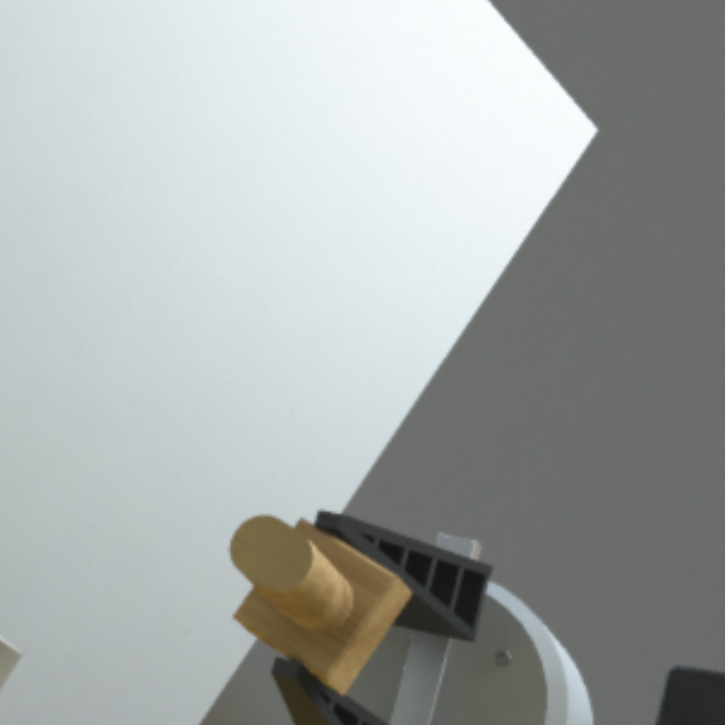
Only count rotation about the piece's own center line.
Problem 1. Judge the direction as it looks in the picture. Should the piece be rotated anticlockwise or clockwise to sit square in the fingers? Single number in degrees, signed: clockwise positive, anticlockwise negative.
-19
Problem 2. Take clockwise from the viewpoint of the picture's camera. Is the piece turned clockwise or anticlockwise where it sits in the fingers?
clockwise
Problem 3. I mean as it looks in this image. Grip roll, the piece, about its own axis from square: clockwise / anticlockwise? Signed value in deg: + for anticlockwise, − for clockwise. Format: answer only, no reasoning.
-19
